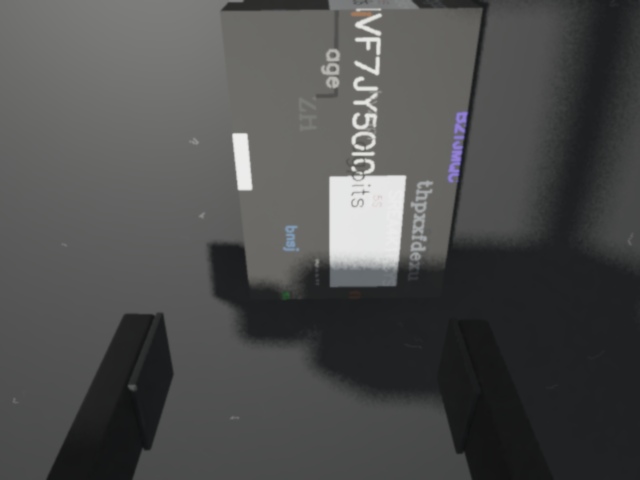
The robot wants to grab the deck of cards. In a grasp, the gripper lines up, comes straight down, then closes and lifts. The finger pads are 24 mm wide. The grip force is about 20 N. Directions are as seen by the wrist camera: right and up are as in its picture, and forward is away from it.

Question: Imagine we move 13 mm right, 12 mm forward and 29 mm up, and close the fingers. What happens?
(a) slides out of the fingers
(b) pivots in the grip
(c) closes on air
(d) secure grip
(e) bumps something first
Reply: c

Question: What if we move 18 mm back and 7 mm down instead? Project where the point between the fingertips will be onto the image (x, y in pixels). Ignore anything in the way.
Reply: (304, 387)

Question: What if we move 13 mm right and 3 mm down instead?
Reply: (353, 355)

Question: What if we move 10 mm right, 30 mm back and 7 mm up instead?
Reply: (345, 340)

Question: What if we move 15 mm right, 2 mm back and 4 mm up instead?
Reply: (358, 334)
